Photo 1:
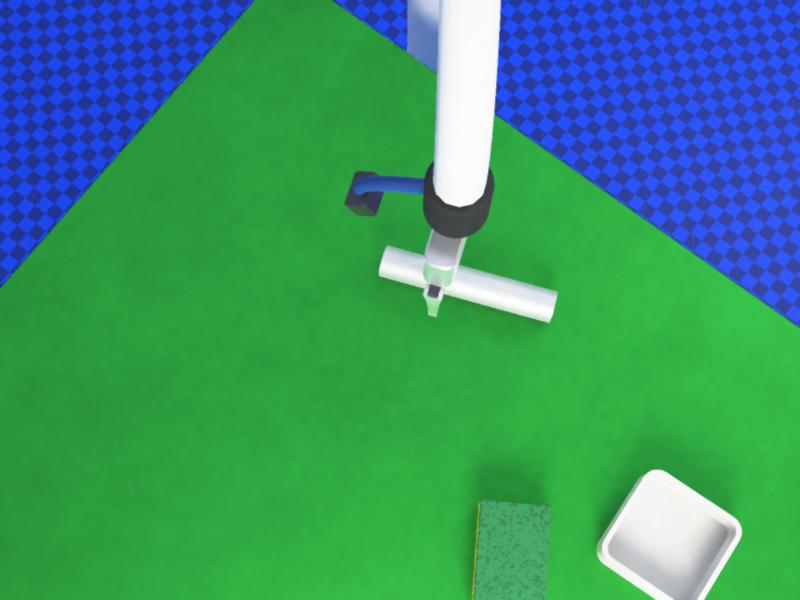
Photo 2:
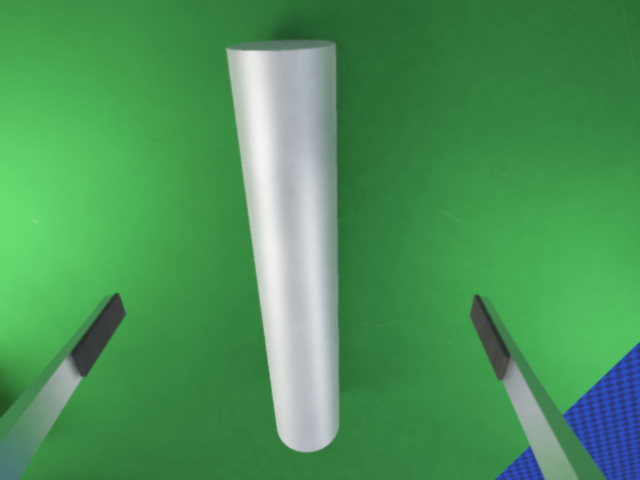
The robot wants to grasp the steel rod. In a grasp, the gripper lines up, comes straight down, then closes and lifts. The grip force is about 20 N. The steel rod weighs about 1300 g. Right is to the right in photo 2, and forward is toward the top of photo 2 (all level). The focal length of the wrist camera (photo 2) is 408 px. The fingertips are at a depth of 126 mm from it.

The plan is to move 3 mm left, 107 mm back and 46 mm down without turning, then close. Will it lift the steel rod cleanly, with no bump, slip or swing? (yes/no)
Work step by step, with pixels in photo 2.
Open fingertips: (203, 402) and (402, 404)
Their height above the table: 12 mm
Way in: clear.
The fingers overlap it by 22 mm from their tips.
Width at the pads: 33 mm
Once gripped, the pads press on it head-on.
Weight: about 1300 g
Center of mass: (298, 284), 84 mm horizontally from the middle of where it's gripped
That's more twist than the pads can resist.
Answer: no

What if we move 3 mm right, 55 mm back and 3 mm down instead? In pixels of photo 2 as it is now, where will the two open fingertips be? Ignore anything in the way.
(168, 409) and (449, 412)
